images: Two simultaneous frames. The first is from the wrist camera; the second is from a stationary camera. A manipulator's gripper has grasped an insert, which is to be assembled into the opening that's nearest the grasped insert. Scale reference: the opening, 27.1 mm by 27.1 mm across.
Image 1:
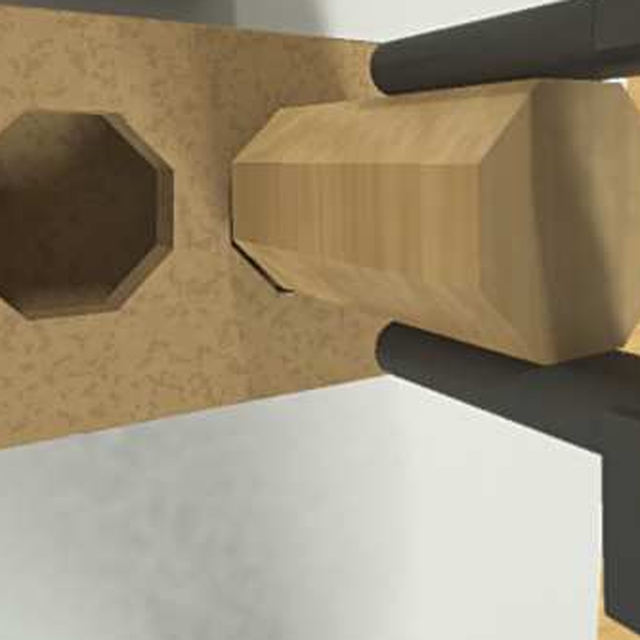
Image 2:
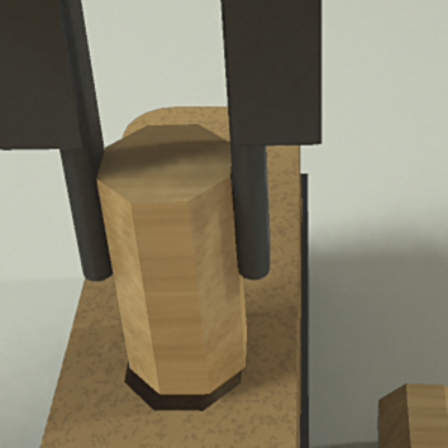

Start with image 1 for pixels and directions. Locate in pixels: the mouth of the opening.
(310, 203)
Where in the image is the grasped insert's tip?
(314, 196)
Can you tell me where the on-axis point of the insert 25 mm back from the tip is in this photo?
(408, 204)
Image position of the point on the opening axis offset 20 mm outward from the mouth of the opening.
(382, 209)
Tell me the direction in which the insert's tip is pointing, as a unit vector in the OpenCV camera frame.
[-0.56, 0.00, 0.83]
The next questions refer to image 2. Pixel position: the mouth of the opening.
(184, 363)
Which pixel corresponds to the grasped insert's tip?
(189, 349)
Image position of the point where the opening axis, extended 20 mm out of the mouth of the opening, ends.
(177, 303)
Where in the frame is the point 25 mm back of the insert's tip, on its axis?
(179, 269)
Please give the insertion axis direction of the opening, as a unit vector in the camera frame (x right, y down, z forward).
[0.05, 0.81, 0.59]
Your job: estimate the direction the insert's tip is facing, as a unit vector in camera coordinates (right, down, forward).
[0.05, 0.82, 0.57]
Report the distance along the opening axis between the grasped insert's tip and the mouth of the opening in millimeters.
3 mm
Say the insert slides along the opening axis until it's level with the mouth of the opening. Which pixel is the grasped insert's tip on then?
(190, 359)
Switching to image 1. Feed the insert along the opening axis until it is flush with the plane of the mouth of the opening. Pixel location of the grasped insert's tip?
(302, 196)
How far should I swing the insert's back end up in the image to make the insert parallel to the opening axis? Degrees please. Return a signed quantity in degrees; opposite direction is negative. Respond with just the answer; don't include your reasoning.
+1
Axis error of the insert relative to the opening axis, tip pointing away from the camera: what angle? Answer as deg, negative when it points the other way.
+1
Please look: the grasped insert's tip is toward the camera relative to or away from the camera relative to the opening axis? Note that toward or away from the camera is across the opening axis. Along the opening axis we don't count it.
toward
